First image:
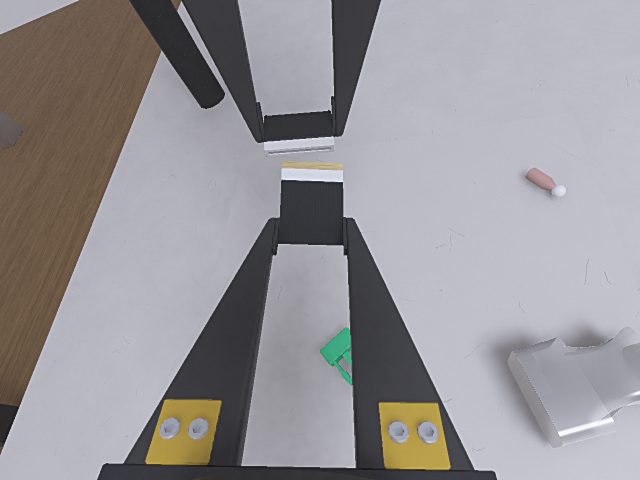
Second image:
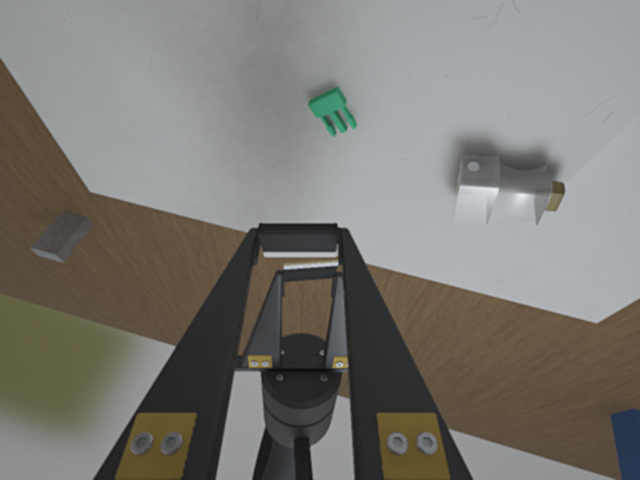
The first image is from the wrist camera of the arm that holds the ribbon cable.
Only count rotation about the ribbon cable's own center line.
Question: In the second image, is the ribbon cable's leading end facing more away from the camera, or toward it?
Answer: Toward

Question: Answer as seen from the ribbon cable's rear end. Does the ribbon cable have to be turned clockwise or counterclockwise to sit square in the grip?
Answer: Counterclockwise

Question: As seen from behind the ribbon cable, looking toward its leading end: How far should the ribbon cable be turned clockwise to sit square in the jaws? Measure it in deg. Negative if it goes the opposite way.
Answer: -6
